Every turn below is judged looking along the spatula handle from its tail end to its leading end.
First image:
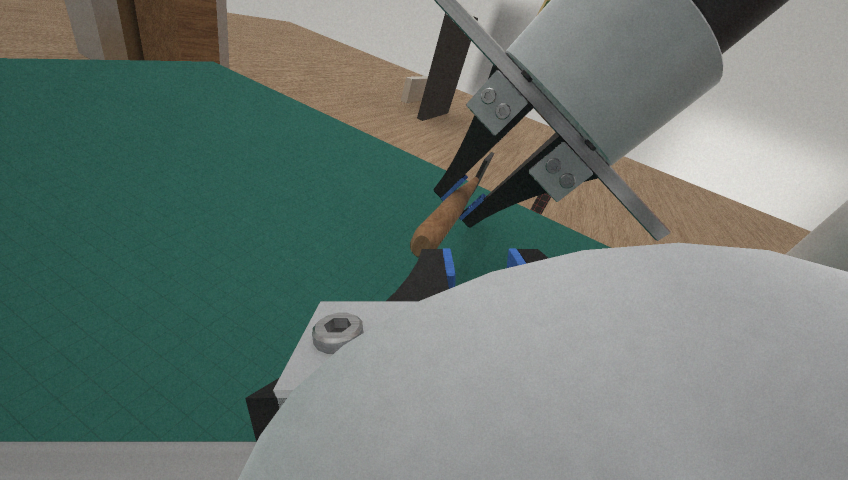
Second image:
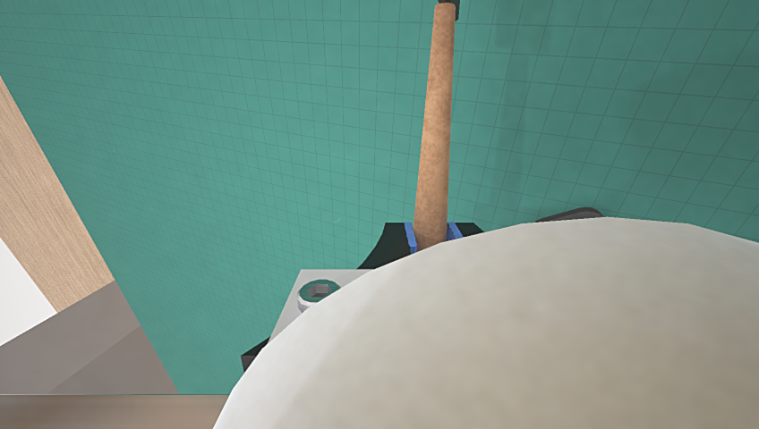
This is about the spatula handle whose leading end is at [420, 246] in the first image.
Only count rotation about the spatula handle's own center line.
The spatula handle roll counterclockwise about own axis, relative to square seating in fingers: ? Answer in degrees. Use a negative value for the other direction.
-20
